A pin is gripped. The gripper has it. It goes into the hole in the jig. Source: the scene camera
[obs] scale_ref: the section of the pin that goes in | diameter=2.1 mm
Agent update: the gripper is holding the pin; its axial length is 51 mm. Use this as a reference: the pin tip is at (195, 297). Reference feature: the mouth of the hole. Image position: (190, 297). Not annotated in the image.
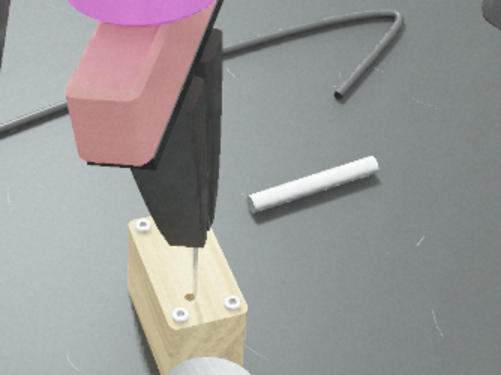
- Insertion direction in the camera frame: [-0.06, 0.77, 0.64]
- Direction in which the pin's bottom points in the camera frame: [-0.03, 0.77, 0.63]
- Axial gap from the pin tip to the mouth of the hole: 0 mm
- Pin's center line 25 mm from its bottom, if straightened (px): (197, 254)
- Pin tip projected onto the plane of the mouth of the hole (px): (195, 298)

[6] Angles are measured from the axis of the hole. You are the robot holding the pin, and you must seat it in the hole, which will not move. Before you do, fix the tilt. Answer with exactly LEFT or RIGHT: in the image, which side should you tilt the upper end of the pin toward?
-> RIGHT

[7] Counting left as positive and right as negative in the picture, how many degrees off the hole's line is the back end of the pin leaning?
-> 1.9°

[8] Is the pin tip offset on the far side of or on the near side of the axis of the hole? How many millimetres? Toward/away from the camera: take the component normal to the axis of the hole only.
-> 0 mm

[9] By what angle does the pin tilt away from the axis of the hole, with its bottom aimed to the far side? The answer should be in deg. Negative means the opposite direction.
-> -0.2
